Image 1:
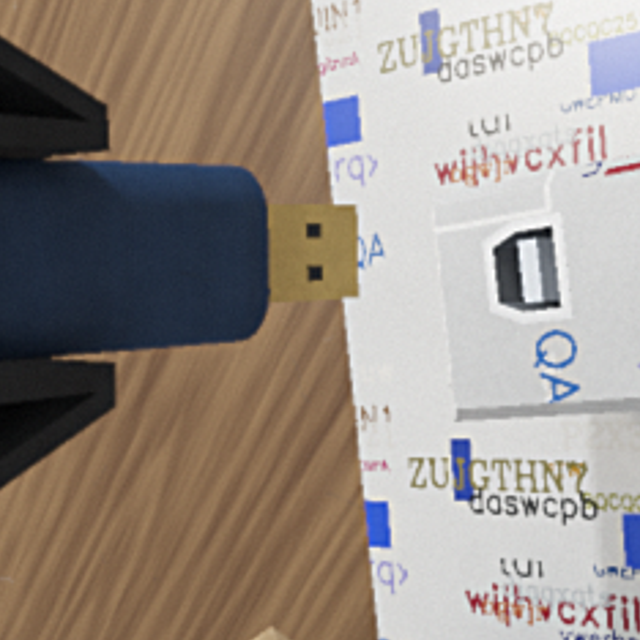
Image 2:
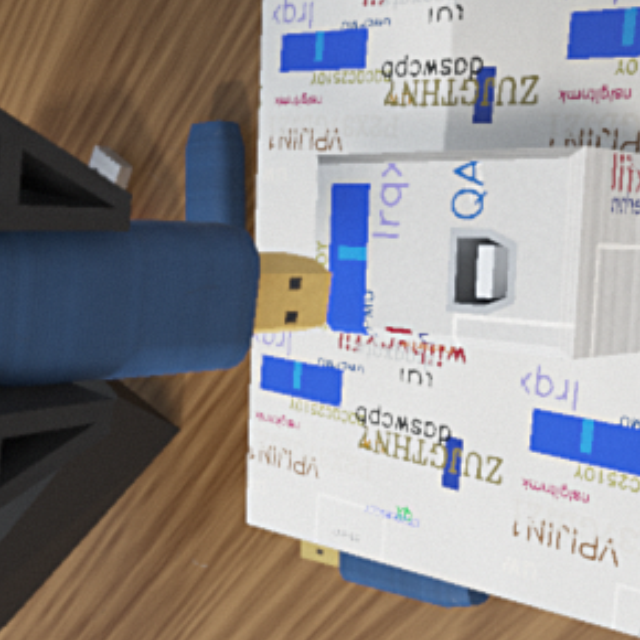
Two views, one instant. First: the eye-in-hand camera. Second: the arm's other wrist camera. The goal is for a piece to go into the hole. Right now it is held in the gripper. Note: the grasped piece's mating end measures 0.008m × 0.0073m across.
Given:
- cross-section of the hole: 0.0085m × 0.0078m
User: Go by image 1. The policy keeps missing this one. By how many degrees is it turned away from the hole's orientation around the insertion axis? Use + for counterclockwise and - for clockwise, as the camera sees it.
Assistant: -6.5°
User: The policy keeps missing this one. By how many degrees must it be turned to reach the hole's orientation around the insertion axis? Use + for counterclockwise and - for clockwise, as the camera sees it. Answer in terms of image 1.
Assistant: 6.5°
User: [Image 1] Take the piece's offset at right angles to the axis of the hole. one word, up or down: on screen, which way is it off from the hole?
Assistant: up
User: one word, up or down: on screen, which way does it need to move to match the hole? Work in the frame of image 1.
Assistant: down
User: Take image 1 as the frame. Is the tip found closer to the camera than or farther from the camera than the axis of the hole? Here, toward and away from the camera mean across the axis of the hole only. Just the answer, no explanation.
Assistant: closer
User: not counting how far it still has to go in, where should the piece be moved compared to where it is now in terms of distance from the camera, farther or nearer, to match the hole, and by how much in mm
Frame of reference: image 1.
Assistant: farther, 1.2 mm
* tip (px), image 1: [329, 251]
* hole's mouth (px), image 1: [525, 271]
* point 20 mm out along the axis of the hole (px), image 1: [399, 276]
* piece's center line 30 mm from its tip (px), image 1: [47, 258]
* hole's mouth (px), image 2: [481, 271]
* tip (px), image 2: [305, 293]
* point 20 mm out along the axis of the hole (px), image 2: [379, 272]
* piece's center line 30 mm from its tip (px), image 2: [77, 298]
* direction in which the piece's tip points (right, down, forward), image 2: [0.72, -0.05, 0.69]
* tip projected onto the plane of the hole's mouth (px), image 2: [470, 289]
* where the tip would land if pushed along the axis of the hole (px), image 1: [534, 247]
